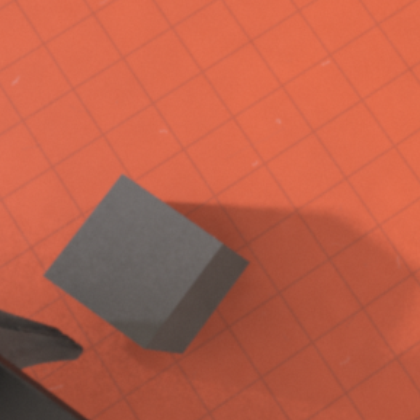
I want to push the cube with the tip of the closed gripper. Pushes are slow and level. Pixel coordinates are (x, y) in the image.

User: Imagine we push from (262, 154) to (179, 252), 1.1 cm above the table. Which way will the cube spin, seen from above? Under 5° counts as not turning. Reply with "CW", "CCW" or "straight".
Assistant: straight
